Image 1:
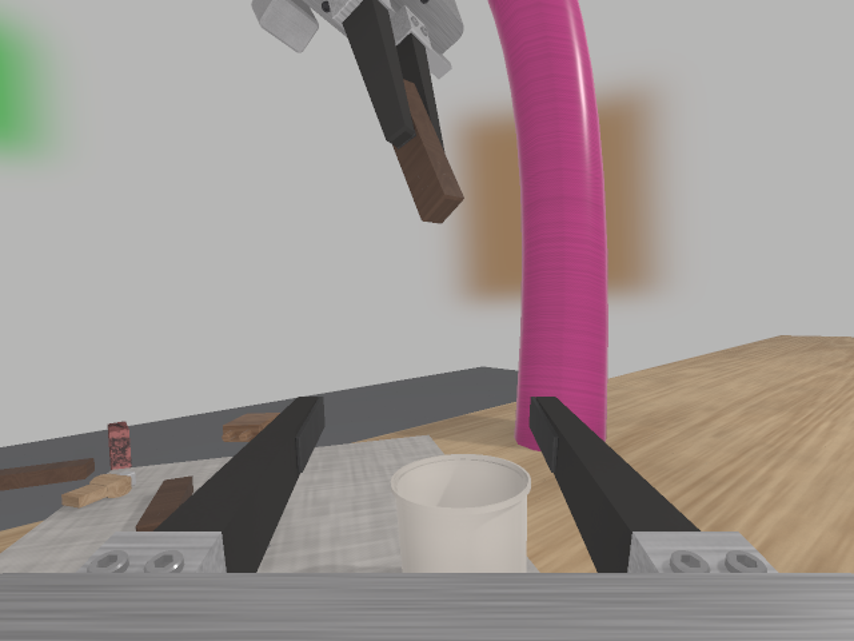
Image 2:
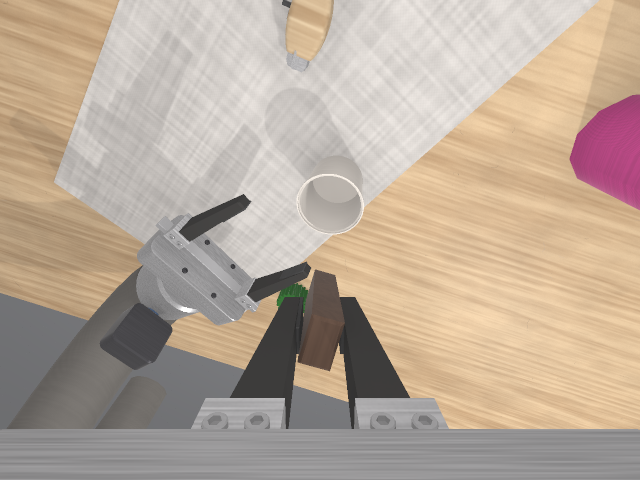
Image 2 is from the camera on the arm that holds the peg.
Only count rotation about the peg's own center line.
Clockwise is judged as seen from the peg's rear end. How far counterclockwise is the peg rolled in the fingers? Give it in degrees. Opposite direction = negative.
-16
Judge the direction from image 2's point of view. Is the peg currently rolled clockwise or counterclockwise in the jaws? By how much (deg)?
Clockwise, 16°
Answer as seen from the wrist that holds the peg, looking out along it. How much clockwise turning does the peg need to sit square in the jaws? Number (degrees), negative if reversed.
-16
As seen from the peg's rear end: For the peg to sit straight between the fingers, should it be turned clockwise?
No
